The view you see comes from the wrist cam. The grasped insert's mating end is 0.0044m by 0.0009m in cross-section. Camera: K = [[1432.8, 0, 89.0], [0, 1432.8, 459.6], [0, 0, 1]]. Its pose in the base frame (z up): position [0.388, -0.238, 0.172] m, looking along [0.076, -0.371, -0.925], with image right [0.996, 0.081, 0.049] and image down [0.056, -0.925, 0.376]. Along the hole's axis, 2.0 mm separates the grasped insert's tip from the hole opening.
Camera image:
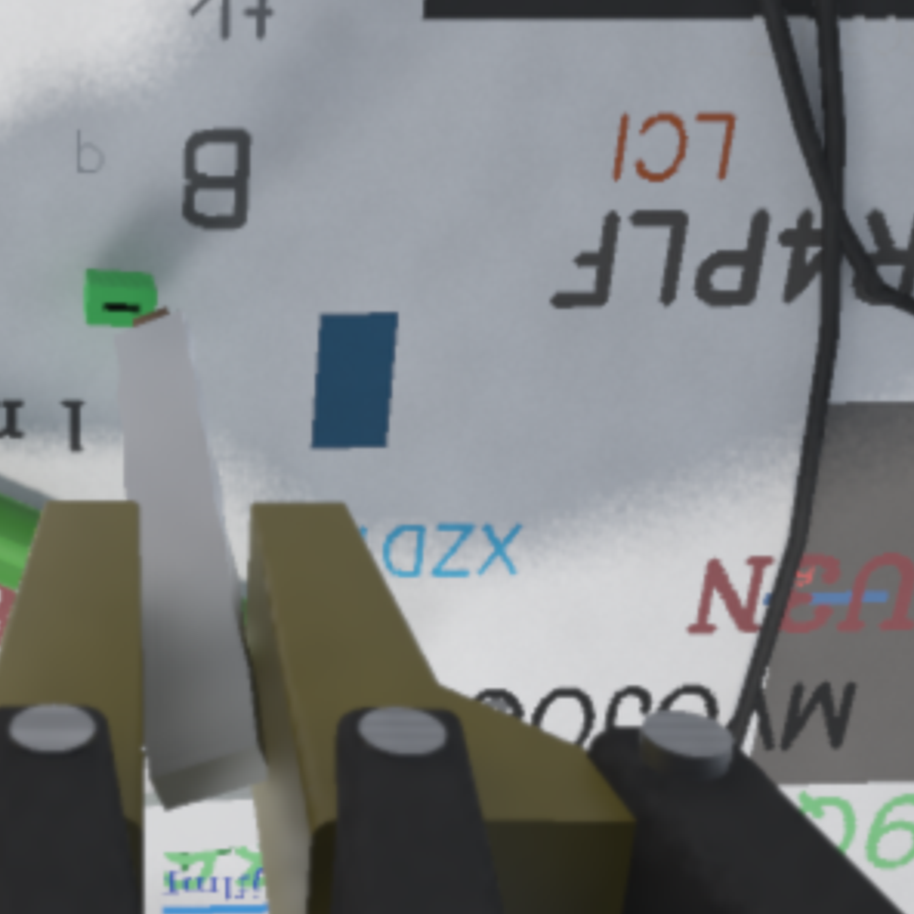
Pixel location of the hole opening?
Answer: (121, 307)
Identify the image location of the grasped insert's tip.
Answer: (150, 315)
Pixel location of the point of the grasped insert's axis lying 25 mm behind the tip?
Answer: (163, 411)
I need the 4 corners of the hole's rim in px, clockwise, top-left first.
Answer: (103, 301), (141, 304), (140, 313), (102, 310)
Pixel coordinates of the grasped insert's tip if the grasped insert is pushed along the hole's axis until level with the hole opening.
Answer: (149, 310)
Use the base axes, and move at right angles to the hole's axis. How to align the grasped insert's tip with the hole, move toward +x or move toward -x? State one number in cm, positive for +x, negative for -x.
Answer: -0.33
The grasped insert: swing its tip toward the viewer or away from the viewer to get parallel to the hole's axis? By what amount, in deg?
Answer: 6° away
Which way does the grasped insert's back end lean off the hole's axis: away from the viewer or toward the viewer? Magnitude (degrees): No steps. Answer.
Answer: 6° away
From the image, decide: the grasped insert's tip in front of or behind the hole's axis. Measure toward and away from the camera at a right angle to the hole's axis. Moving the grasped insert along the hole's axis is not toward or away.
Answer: Behind
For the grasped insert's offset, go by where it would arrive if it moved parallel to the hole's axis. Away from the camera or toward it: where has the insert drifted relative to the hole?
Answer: Away from it
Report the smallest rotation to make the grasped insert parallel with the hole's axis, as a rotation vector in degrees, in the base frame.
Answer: [-7, 1, 0]
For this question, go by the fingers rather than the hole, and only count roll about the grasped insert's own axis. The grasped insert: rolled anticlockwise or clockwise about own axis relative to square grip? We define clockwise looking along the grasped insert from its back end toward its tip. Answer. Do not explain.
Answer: Anticlockwise
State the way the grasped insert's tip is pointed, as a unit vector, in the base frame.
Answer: [0.03, 0.12, -0.99]
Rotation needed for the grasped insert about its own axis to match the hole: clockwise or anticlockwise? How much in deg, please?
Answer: 27° clockwise
